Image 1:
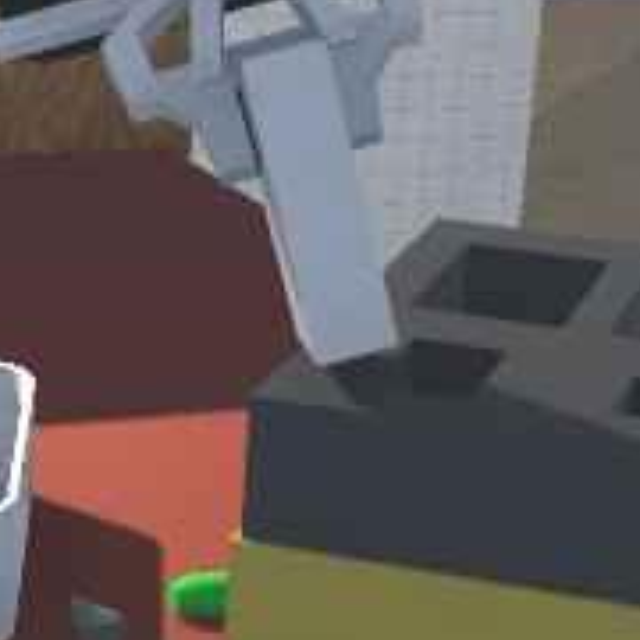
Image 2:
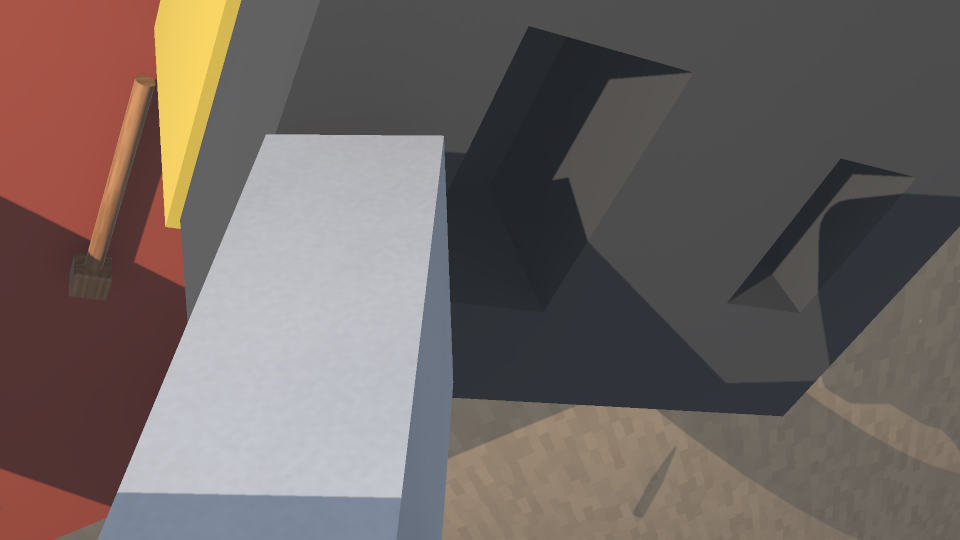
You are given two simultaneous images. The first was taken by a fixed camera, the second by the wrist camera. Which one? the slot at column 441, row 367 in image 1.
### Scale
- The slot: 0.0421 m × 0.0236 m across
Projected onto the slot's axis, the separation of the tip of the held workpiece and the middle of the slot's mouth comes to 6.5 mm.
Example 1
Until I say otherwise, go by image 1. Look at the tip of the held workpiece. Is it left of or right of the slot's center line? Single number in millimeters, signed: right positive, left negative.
-22.4
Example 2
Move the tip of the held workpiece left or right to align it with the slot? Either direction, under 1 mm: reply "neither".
right
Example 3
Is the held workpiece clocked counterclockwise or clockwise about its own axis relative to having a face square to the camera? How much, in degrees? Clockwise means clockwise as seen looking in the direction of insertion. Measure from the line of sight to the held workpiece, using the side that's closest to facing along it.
counterclockwise, 5 deg
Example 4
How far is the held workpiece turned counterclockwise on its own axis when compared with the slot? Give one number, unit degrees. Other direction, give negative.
24
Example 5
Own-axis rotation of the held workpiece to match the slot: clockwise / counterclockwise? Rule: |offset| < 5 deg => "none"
clockwise
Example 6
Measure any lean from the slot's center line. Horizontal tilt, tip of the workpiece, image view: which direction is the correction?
Left
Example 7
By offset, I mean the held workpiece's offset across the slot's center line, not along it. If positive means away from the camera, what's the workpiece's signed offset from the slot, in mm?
-6.2 mm
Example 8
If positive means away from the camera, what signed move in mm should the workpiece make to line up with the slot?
+6.2 mm
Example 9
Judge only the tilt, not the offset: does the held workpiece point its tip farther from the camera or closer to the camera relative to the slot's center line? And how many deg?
closer, 3 deg
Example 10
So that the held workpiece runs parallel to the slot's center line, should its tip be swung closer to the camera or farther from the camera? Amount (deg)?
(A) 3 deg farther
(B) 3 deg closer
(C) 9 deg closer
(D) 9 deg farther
A
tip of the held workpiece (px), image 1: (347, 341)
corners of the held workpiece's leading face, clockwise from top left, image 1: (301, 337), (372, 317), (396, 346), (321, 367)
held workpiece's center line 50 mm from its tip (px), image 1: (295, 133)
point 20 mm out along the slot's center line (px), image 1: (448, 286)
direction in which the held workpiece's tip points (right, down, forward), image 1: [0.26, 0.92, 0.30]
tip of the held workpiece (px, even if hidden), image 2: (370, 267)
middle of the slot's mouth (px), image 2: (536, 190)
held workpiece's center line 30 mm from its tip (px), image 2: (331, 465)
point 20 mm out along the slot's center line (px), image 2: (591, 299)
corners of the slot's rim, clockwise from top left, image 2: (528, 25), (693, 72), (543, 312), (396, 295)
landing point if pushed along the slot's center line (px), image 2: (360, 232)
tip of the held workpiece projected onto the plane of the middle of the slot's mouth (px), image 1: (345, 368)
